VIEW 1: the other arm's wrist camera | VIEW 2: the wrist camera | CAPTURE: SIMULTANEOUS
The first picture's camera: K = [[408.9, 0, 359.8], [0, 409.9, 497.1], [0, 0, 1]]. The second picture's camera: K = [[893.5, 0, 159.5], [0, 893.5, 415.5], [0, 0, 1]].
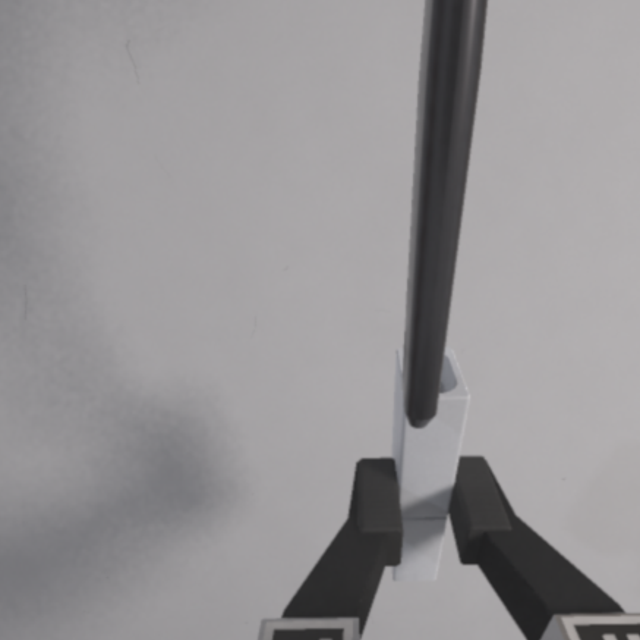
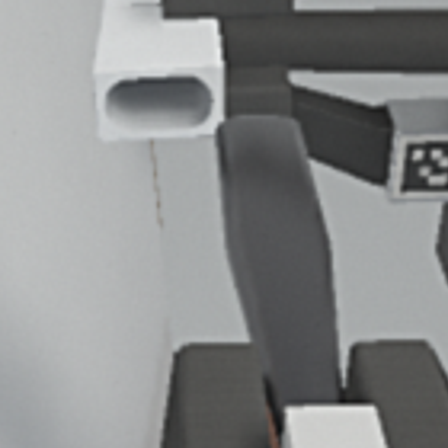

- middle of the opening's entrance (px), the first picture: (430, 370)
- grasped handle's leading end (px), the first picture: (417, 414)
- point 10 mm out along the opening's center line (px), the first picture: (434, 326)
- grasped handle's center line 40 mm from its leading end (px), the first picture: (440, 146)
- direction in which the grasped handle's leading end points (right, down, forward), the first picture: [0.02, 0.72, 0.70]
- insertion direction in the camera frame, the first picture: [0.02, 0.72, 0.70]
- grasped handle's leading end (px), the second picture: (255, 124)
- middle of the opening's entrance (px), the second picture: (158, 104)
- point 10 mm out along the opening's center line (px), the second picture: (158, 126)
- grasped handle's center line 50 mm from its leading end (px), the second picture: (280, 262)
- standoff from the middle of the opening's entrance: 0.1 mm
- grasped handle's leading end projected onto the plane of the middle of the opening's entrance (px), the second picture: (255, 124)
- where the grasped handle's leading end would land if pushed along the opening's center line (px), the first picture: (416, 415)

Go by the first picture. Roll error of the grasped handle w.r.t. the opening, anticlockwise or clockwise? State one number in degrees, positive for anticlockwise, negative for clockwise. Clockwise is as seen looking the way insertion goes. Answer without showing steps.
-2

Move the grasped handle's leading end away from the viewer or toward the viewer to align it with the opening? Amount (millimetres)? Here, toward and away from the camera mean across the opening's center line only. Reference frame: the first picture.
away, 18.9 mm

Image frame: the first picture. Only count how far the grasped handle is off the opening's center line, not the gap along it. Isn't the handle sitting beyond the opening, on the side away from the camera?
No
